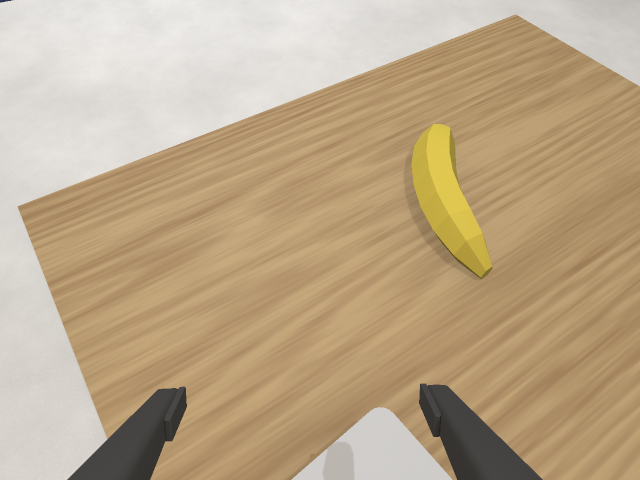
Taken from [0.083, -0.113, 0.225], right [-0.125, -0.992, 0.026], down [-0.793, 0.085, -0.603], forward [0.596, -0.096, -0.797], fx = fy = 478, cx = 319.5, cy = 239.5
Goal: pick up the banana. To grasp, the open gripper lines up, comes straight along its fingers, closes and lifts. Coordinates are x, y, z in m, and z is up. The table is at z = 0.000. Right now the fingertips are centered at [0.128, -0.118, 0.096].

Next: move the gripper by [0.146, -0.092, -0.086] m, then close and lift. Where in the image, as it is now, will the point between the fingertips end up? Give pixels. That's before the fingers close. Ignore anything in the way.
[427, 191]

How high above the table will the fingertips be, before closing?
0.009 m

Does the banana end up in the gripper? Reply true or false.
true
